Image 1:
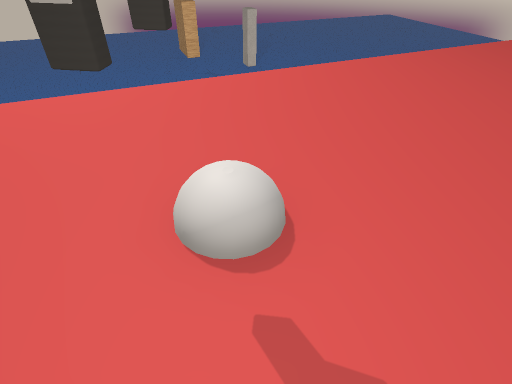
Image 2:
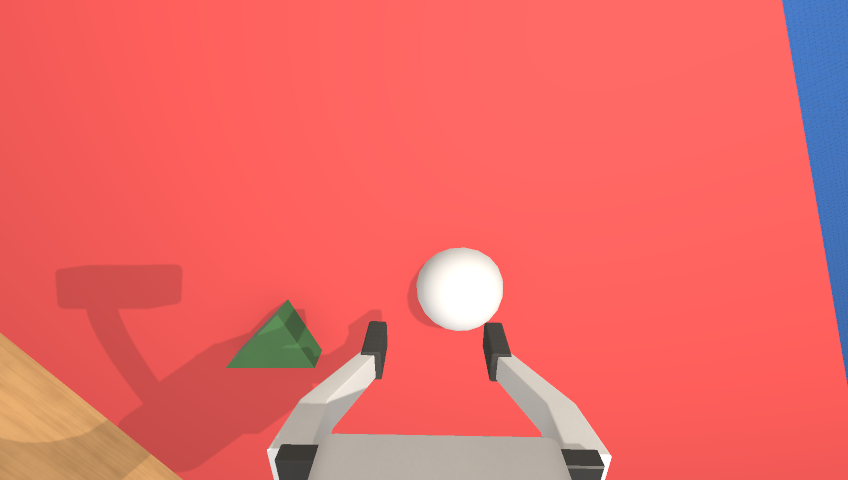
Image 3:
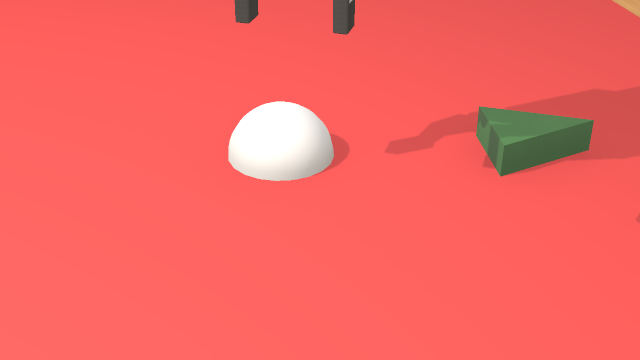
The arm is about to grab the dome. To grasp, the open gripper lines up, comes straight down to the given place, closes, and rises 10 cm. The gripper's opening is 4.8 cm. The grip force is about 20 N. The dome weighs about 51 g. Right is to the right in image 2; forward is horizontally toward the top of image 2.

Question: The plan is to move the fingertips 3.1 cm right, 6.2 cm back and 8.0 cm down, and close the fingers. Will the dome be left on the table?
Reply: Yes
